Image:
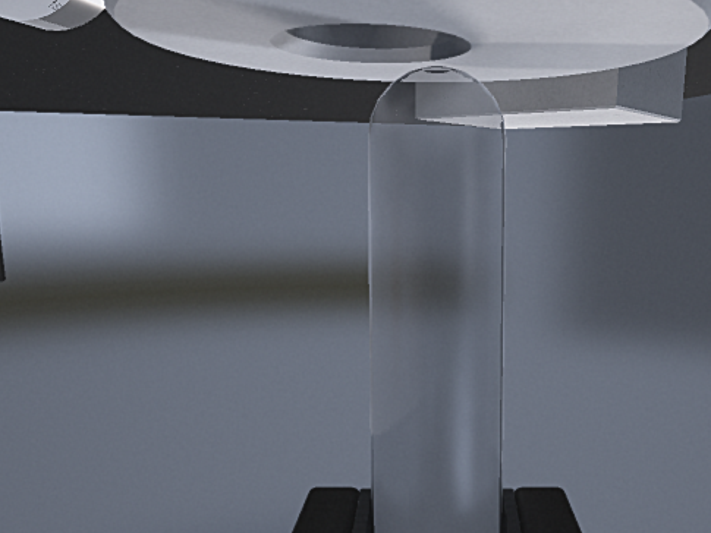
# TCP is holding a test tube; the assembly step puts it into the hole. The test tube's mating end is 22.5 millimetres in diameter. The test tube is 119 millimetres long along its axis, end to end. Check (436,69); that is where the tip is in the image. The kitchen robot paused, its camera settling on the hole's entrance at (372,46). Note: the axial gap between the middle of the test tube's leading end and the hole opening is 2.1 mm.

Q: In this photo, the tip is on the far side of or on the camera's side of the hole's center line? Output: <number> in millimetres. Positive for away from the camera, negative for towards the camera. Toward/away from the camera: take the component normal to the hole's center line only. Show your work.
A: Tip at (436,69), hole at (372,46)
Gap along the axis ≈ 2.1 mm
Pushed straight in, it lands at (437,55)
Its miss has a component of 7.9 px away from the camera
Scale that way ≈ 1.2 px/mm
Offset = 7.9 / 1.2 = 6.6 mm
=> 6.6
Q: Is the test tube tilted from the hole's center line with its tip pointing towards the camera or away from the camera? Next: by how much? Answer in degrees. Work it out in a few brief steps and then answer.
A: If it were straight, the test tube would be seen about 81° from end-on
It's seen about 75° from end-on
Its tail end leans 81 - 75 = 6° towards the camera, so its tip points away from the camera
=> Away, 6°
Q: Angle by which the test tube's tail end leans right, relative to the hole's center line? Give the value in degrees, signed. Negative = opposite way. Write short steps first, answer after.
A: Tip at (436,69)
50 mm back along its center line: (436,374)
If it were straight, that would be at (433,367)
The difference has a component of 1.9 px right
At about 5.79 px/mm, that's 1.9 / 5.79 = 0.3 mm
Its tail end leans asin(0.3 / 50) = 0° that way
=> 0
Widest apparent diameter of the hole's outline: 173 px
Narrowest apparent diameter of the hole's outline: 34 px
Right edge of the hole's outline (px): (457,48)
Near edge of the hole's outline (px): (367,27)
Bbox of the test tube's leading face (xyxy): [423, 65, 450, 73]
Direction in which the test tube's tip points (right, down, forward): [0.00, -1.00, -0.10]
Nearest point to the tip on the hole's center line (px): (372,61)
